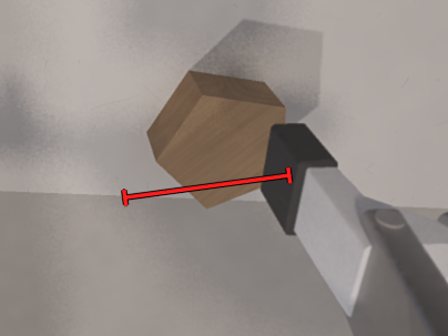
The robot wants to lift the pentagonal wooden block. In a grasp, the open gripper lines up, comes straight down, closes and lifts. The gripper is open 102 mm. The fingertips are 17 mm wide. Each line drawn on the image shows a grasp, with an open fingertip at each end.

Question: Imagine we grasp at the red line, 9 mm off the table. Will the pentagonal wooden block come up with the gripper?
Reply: No
